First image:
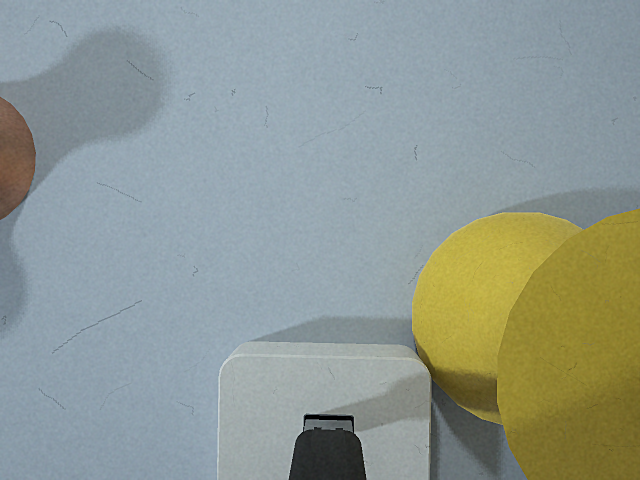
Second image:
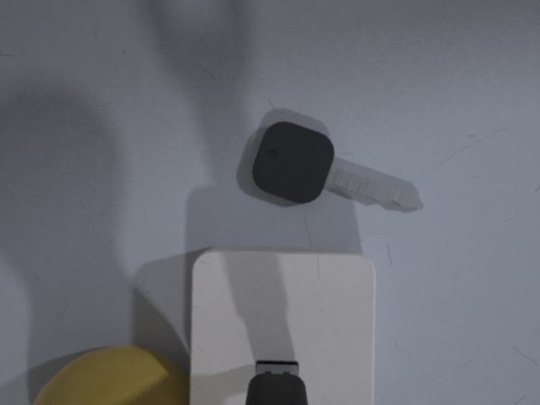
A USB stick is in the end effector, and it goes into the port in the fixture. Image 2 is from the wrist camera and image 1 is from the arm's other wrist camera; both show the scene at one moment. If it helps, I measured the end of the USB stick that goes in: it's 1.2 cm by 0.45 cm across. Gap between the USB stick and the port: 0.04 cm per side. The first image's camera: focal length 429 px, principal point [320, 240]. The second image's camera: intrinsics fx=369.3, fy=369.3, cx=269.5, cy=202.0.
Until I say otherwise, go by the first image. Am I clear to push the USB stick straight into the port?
Yes. It's lined up and straight, so slide it straight in.
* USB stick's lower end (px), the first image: [328, 428]
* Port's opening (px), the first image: [328, 425]
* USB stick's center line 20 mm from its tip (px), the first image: [327, 469]
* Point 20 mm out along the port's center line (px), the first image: [328, 465]
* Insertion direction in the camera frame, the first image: [0.03, 0.00, 1.00]
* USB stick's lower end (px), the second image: [277, 371]
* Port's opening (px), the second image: [277, 369]
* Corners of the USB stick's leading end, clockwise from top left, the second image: [257, 363], [297, 364], [296, 379], [257, 378]
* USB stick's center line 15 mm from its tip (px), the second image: [276, 397]
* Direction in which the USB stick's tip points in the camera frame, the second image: [0.03, 0.00, 1.00]
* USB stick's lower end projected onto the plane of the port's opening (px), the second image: [277, 369]
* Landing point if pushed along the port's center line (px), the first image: [328, 425]
